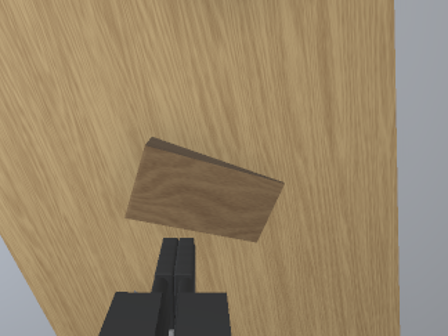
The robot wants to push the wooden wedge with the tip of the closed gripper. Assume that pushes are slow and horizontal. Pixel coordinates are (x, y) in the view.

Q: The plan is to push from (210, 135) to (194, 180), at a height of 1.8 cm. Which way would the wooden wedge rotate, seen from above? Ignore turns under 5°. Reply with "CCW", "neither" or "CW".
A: neither
